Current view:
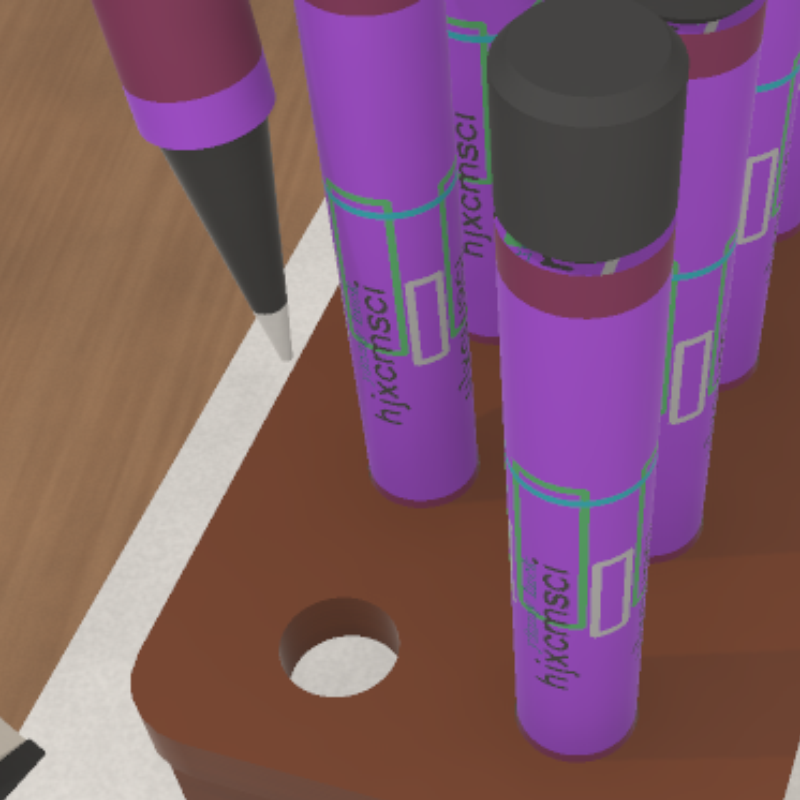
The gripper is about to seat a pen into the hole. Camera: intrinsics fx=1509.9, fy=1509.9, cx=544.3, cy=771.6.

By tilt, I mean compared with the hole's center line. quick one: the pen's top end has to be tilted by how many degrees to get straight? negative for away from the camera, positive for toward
+7°

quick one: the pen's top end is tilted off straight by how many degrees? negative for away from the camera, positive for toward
-7°

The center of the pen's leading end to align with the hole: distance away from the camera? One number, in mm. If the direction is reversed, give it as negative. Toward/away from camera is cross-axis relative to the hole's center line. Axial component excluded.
-19

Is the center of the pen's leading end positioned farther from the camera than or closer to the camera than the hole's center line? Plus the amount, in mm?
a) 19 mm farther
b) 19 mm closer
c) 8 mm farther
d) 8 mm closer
a

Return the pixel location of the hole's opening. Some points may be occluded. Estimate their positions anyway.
(339,646)

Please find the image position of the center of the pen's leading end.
(286,357)

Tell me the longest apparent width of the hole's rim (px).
121

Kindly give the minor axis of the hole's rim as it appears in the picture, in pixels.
98

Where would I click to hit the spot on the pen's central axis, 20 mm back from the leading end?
(219,150)

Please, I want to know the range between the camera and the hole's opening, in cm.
13.9 cm

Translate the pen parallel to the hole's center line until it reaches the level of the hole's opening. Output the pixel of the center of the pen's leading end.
(314,487)
